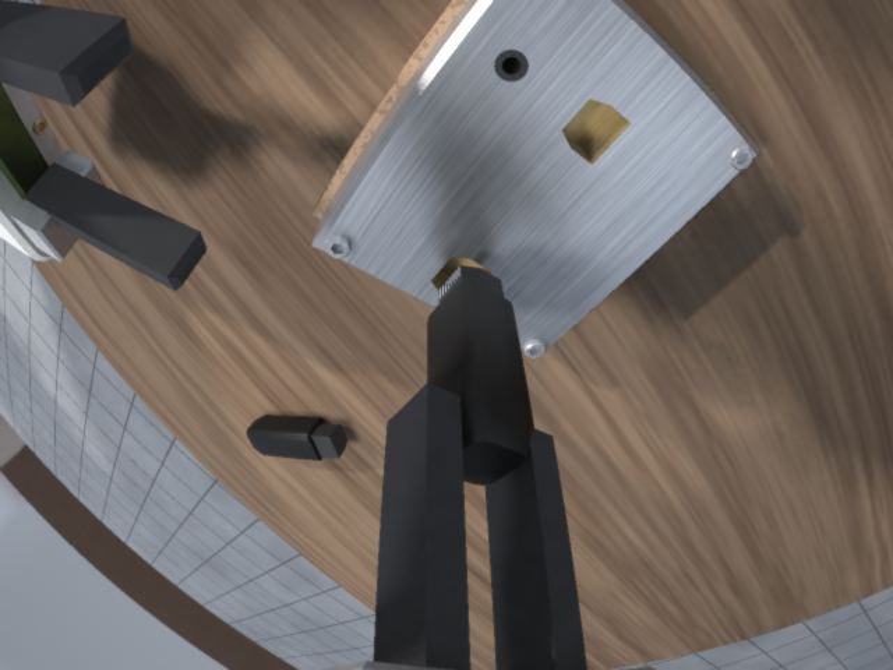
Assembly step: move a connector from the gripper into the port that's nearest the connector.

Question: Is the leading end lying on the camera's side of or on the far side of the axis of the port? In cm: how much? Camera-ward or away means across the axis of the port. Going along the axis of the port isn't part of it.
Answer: Camera's side, 0.26 cm
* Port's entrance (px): [459, 279]
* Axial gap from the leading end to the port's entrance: 0.67 cm
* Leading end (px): [467, 286]

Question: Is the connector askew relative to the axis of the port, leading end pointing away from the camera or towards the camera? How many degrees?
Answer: 0 degrees

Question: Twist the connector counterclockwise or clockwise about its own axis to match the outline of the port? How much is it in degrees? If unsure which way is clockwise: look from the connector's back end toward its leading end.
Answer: 0 degrees
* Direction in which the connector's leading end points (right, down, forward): [-0.03, -0.69, 0.72]
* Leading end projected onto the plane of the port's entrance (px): [466, 270]
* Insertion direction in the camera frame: [-0.01, -0.69, 0.72]
